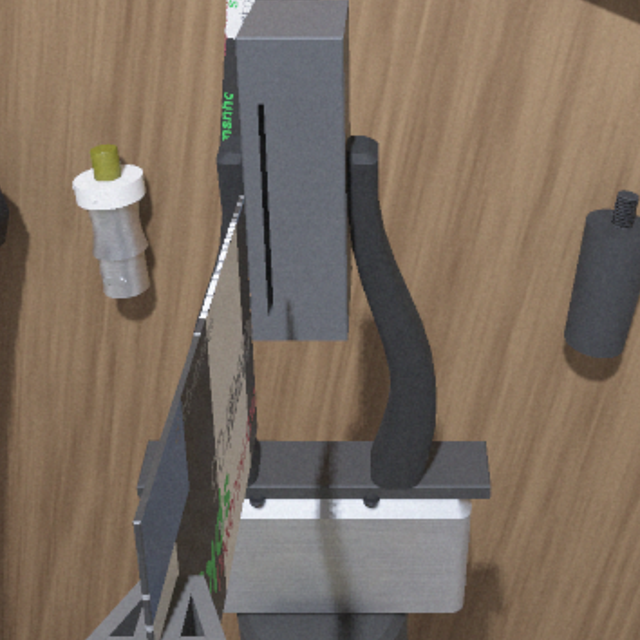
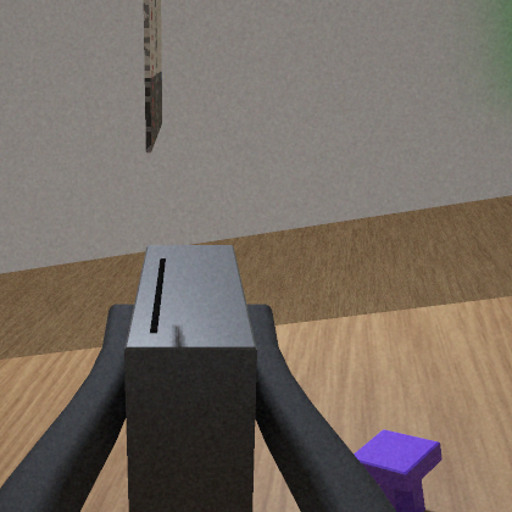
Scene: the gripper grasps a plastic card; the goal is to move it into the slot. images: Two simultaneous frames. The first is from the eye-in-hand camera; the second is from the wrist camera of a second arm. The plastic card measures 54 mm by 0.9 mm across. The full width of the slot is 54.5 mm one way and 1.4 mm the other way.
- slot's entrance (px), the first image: (266, 214)
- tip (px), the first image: (249, 317)
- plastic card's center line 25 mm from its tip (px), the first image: (231, 392)
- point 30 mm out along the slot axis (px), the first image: (249, 279)
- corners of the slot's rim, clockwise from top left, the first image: (257, 107), (264, 107), (273, 313), (267, 313)
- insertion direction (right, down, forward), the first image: [0.00, -0.37, 0.93]
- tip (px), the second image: (155, 136)
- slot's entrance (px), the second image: (158, 290)
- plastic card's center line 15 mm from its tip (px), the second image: (154, 56)
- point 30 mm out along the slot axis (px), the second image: (157, 151)
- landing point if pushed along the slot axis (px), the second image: (157, 299)
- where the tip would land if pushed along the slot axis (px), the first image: (267, 240)
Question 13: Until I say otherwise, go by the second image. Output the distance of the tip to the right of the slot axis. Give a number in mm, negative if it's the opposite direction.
-0.3
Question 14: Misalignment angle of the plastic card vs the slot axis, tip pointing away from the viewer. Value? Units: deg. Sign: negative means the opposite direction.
0.0
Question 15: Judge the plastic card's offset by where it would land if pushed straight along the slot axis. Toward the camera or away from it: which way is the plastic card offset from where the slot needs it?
Toward
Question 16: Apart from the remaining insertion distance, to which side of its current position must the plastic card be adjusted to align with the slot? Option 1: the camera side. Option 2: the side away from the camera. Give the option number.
2
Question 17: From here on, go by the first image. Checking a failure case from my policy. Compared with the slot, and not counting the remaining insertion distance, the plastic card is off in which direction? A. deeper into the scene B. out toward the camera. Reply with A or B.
A
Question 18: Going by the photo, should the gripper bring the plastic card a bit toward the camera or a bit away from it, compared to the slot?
A bit toward the camera, 6.5 mm.
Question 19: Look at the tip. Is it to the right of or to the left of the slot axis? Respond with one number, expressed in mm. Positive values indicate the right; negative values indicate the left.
1.7
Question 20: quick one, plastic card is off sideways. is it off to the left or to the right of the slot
to the right
